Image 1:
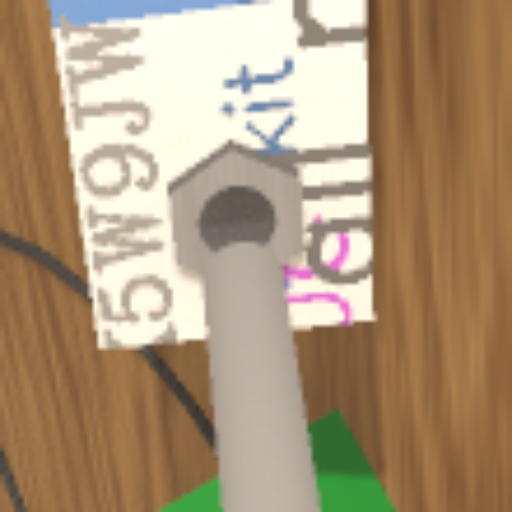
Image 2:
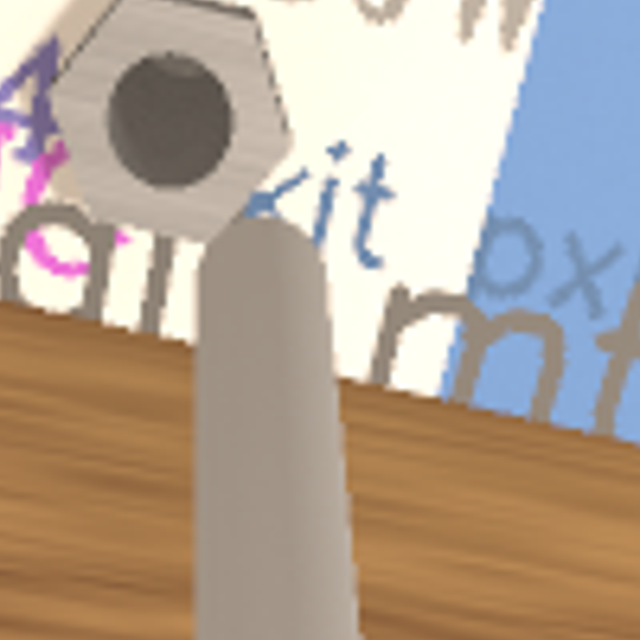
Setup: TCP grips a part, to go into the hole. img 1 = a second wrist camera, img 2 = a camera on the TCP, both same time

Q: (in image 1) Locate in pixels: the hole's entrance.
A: x=237, y=222
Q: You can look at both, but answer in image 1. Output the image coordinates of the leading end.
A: x=242, y=280
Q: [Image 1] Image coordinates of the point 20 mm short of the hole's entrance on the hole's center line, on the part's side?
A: x=244, y=315
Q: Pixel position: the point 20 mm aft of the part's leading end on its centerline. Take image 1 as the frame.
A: x=255, y=378
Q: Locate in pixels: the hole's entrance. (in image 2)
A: x=169, y=122
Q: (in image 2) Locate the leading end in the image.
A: x=261, y=284
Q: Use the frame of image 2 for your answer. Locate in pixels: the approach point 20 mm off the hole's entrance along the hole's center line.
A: x=152, y=223
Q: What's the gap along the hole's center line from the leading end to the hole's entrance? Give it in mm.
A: 25.9 mm
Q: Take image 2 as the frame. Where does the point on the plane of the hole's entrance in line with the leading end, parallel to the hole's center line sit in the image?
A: x=272, y=148
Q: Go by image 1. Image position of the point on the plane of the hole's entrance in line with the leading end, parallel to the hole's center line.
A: x=233, y=161
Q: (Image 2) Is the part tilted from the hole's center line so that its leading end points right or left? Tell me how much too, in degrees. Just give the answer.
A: 2.9° left
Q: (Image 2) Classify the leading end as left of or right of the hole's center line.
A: right
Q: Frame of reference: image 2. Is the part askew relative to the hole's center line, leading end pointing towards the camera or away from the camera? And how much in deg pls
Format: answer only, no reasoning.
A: 1.5° towards
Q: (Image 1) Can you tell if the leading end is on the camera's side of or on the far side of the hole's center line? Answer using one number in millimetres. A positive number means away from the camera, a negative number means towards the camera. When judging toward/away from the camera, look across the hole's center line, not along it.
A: -7.3
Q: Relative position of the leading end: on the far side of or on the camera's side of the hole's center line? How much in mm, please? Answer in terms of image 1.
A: 7.3 mm to the camera's side
